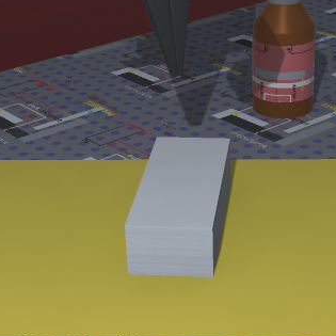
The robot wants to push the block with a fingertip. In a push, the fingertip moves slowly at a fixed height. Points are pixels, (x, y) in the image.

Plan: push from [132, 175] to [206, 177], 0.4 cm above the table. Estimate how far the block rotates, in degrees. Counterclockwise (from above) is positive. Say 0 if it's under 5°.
-22
